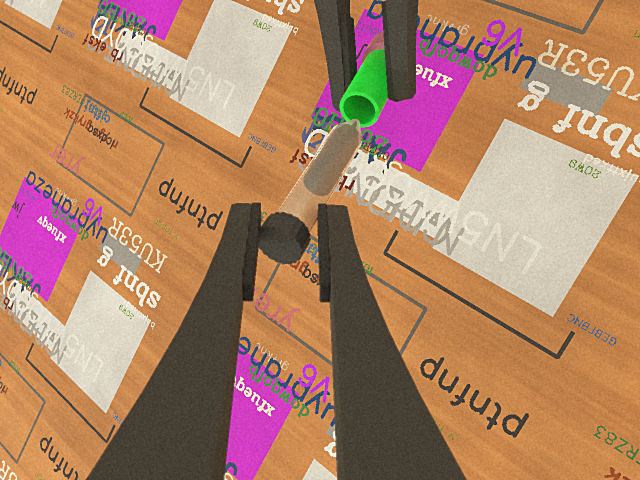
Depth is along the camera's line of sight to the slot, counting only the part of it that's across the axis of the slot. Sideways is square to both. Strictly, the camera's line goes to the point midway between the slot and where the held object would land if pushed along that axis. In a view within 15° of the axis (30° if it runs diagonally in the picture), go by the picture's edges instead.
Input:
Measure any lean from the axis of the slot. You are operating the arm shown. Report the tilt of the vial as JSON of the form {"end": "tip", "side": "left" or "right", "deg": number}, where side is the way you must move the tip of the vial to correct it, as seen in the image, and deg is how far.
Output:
{"end": "tip", "side": "left", "deg": 2}
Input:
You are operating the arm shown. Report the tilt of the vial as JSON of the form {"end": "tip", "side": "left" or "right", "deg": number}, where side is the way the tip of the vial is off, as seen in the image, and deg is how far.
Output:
{"end": "tip", "side": "right", "deg": 2}
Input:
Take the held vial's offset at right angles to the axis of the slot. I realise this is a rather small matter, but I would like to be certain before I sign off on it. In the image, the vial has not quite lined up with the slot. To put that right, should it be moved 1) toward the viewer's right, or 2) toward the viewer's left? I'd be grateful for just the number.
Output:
2
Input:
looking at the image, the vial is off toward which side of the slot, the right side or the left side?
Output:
the right side
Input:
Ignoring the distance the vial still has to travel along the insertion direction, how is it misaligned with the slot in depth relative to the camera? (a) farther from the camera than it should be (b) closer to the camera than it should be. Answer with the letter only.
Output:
a
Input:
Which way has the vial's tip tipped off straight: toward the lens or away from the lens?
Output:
Away from the lens, by 2°.
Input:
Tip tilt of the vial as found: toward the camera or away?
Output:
As found, the tip is tilted 2° away from the camera.
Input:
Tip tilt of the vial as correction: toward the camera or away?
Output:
As correction, the tip should be tilted 2° toward the camera.
